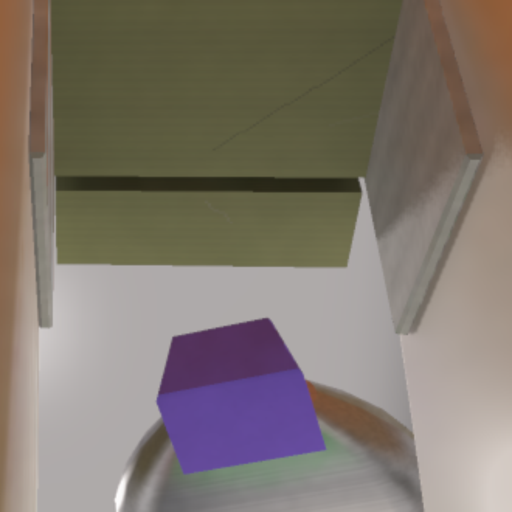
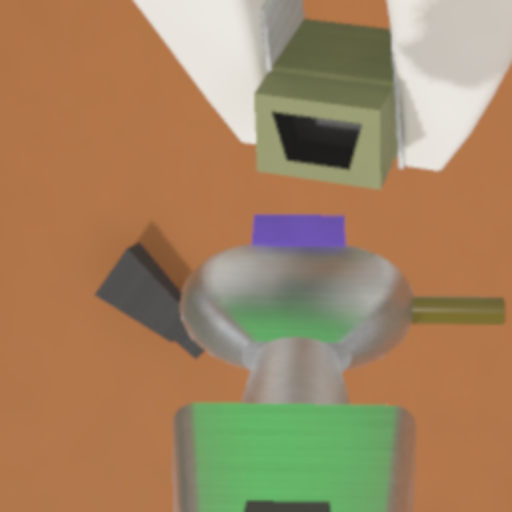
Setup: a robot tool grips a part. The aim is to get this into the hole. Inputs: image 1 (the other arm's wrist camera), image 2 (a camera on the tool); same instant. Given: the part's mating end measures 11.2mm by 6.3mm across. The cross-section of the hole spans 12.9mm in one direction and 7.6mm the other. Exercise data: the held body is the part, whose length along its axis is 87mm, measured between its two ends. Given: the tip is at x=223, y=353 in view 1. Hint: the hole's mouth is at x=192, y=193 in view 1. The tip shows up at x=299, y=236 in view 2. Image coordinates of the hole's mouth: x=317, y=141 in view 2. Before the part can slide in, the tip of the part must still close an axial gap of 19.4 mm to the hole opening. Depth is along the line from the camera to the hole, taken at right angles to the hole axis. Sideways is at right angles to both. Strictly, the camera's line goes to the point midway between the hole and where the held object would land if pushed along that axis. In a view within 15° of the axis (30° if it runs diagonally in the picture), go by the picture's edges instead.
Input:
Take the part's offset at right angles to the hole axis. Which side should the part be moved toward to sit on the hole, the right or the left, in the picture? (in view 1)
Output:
left
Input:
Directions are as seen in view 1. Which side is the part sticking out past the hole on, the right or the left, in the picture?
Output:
right
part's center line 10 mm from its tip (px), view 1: x=253, y=444
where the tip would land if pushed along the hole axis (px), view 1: x=243, y=175
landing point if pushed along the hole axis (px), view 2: x=342, y=155
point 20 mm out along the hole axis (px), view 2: x=270, y=224
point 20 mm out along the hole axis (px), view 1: x=177, y=376
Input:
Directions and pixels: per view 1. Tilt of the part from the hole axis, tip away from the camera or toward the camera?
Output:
away
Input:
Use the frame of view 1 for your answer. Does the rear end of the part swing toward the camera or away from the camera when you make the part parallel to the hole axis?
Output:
away
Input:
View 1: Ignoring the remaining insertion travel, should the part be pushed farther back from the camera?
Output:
No.
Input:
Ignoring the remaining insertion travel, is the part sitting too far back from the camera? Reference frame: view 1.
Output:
Yes.
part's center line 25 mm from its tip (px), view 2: x=296, y=336
